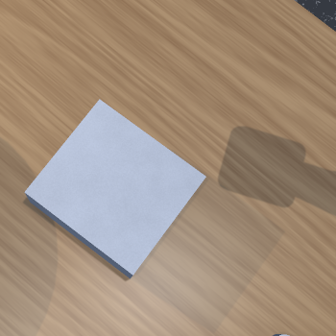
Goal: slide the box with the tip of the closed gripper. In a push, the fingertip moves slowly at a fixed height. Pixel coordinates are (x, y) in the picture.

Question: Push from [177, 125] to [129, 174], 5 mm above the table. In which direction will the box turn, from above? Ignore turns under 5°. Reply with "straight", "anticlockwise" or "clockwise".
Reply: straight
